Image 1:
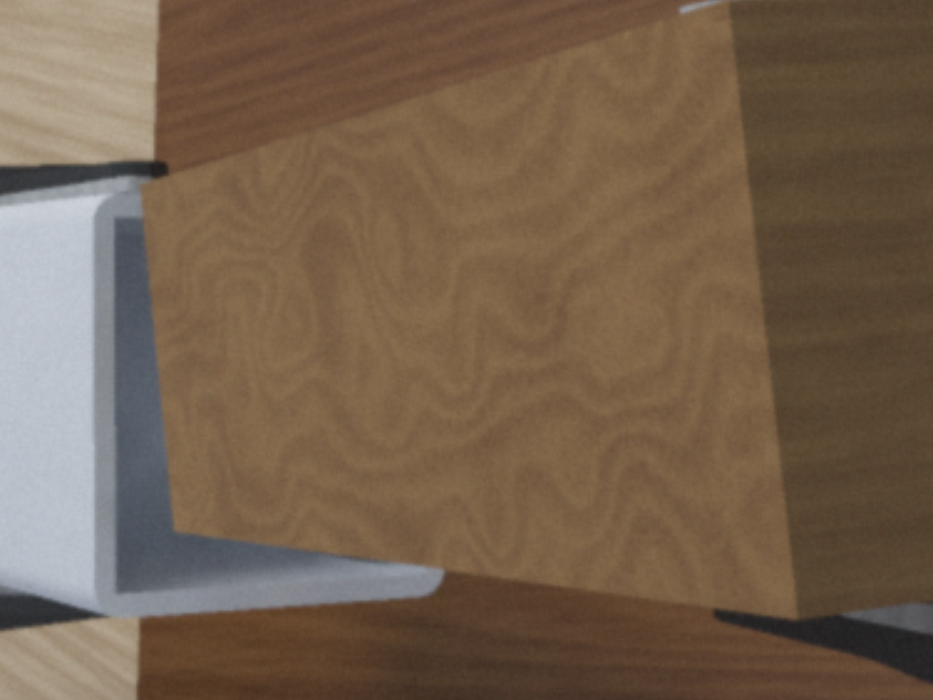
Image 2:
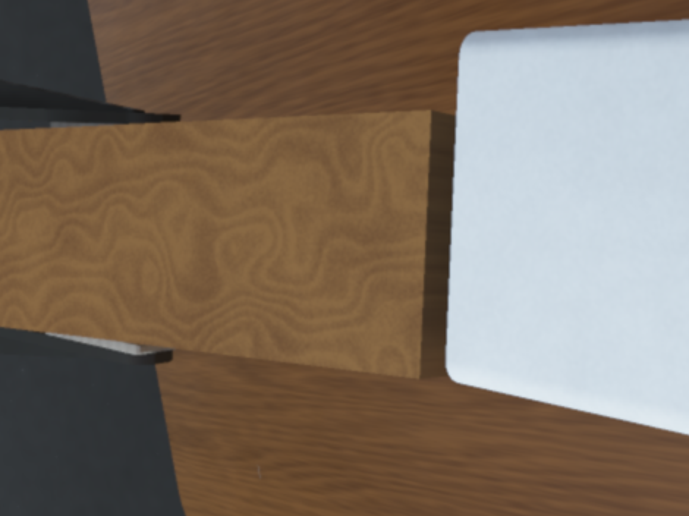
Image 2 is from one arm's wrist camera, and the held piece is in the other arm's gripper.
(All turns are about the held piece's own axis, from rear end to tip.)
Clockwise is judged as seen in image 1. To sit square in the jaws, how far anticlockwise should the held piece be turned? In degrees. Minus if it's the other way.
-5
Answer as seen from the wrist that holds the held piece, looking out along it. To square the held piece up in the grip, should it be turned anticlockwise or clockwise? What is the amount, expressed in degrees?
5° clockwise
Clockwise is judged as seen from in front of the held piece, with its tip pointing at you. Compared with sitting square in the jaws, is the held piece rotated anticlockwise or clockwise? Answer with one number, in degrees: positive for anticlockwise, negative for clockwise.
-5
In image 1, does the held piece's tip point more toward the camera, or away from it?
away
